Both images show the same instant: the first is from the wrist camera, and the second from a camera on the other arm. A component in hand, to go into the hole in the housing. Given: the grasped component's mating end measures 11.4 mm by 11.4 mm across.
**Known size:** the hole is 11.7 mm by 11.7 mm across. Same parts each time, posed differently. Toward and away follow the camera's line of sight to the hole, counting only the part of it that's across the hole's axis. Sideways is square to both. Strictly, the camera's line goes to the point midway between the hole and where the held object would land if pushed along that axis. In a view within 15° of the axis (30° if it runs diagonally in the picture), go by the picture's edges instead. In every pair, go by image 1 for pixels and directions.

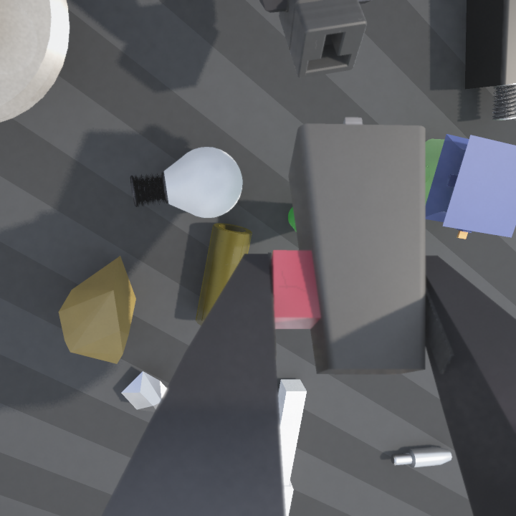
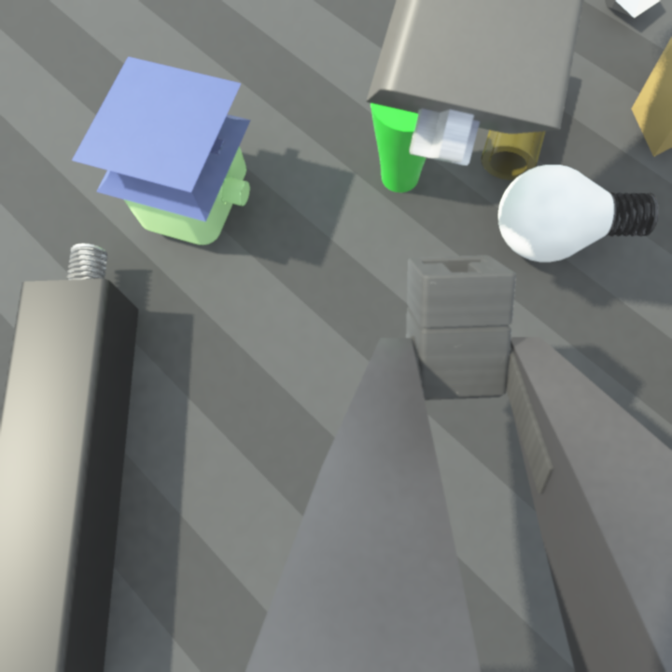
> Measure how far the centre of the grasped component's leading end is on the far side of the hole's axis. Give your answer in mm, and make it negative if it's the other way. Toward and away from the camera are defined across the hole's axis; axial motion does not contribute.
9.3
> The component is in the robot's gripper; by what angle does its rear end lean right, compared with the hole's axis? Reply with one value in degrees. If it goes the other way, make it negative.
-12
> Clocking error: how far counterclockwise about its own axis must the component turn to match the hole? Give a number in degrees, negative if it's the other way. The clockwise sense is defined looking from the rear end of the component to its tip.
0
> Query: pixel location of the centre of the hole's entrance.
[331, 52]

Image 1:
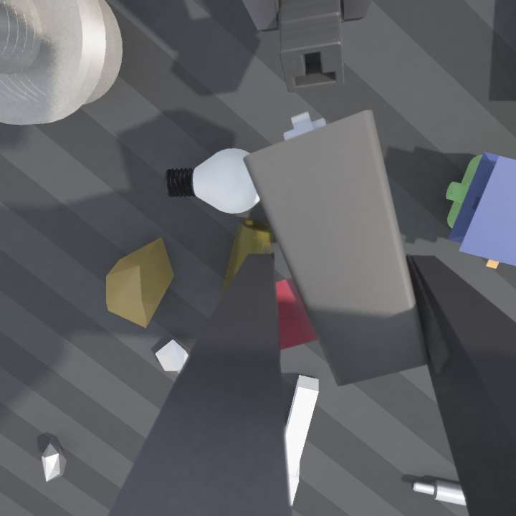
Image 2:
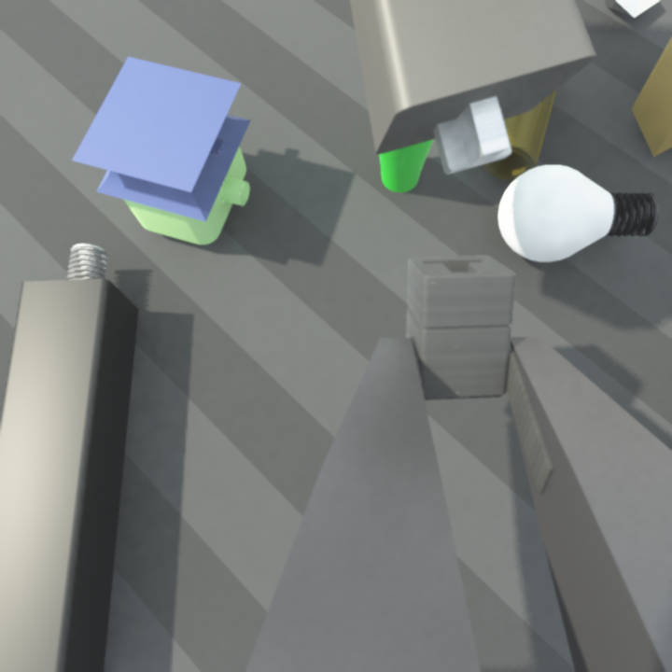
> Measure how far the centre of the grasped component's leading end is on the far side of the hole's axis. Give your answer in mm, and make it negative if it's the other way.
-2.3
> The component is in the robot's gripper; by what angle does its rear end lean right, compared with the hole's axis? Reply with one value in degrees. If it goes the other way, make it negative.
16
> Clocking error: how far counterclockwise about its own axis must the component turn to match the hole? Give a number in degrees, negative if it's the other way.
-3
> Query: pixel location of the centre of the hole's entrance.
[312, 70]
